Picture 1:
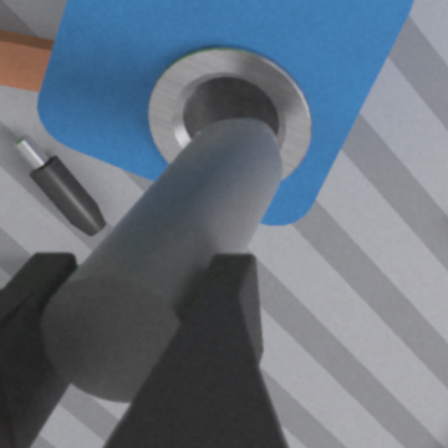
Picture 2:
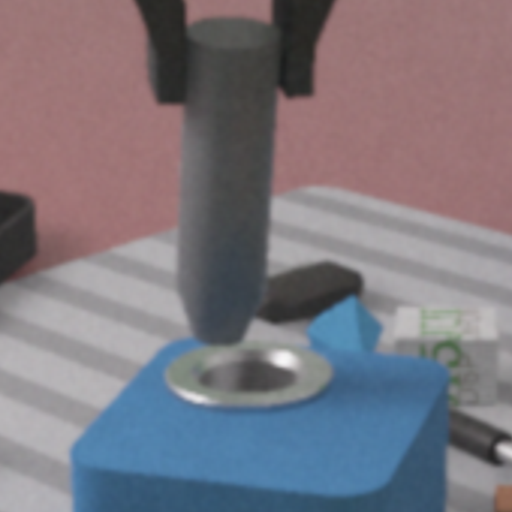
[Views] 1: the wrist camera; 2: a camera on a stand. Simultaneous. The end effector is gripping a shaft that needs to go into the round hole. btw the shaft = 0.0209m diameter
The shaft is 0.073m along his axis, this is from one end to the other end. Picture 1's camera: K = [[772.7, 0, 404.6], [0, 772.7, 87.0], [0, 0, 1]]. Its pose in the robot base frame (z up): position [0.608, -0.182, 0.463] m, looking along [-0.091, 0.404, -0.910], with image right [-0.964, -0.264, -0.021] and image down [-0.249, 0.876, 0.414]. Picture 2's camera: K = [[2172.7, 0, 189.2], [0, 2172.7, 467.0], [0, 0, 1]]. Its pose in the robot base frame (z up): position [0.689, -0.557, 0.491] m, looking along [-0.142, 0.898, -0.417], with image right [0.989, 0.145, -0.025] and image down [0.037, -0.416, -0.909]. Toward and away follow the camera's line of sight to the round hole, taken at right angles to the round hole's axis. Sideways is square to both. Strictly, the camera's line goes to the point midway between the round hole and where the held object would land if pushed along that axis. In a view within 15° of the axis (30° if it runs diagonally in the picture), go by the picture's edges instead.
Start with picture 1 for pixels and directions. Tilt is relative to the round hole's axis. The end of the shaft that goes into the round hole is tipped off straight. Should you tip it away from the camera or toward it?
toward
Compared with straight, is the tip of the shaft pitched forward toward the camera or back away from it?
The tip is pitched back away from the camera.
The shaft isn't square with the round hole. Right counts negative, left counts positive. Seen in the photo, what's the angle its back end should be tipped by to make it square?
-5°
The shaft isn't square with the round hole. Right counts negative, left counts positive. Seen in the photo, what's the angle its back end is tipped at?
5°
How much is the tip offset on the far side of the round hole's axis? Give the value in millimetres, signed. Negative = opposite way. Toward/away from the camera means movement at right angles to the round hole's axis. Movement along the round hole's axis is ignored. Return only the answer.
-3
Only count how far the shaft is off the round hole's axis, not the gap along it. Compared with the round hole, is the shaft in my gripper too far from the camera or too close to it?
It's too close to the camera.
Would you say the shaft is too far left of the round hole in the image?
No
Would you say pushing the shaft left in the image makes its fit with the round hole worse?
No
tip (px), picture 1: (249, 143)
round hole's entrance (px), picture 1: (229, 124)
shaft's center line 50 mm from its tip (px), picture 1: (172, 256)
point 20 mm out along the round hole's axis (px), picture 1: (208, 166)
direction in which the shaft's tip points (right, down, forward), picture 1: [0.07, -0.31, 0.95]
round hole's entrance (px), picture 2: (249, 371)
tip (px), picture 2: (218, 334)
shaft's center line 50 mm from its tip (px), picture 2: (228, 132)
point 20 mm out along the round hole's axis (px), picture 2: (247, 290)
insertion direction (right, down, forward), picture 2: [0.03, 0.91, 0.42]
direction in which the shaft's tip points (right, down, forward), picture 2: [-0.04, 0.86, 0.51]
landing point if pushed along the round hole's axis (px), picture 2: (219, 373)
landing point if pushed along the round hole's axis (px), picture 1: (258, 123)
